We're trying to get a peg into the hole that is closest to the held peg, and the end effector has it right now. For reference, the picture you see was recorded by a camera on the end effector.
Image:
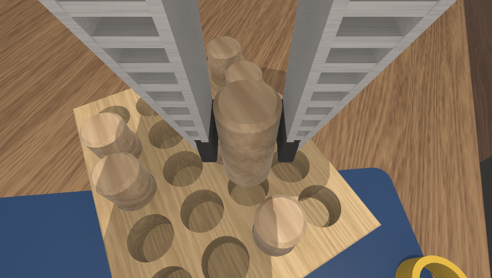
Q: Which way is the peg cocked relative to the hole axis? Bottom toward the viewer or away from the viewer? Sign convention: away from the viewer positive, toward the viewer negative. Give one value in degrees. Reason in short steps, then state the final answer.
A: If it were straight, the peg would be seen about 26° from end-on
It's seen about 26° from end-on
Its rear end leans 26 - 26 = 0°
=> 0
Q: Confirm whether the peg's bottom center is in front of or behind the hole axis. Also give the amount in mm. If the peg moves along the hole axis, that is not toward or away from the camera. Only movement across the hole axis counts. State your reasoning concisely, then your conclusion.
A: Bottom at (247, 166), hole at (248, 185)
Gap along the axis ≈ 23.8 mm
Pushed straight in, it lands at (247, 183)
Its miss has a component of 2.2 px away from the viewer
Scale that way ≈ 1.6 px/mm
Offset = 2.2 / 1.6 = 1.4 mm
=> 1.4 mm behind
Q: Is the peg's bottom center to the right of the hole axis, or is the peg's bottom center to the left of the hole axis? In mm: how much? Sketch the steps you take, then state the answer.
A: Bottom at (247, 166), hole at (248, 185)
Gap along the axis ≈ 23.8 mm
Pushed straight in, it lands at (247, 183)
Its miss has a component of 0.8 px to the left
Scale that way ≈ 1.69 px/mm
Offset = 0.8 / 1.69 = 0.5 mm
=> 0.5 mm left
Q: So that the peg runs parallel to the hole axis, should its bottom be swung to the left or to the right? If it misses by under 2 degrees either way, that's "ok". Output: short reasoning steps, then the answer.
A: Bottom at (247, 166)
50 mm back along its center line: (247, 101)
If it were straight, that would be at (247, 101)
The difference has a component of 0.0 px to the right
At about 3.01 px/mm, that's 0.0 / 3.01 = 0.0 mm
Its rear end leans asin(0.0 / 50) = 0° that way
=> ok
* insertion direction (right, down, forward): [0.00, 0.52, 0.86]
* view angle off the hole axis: 21 degrees
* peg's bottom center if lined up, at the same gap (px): (248, 168)
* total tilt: 0 degrees
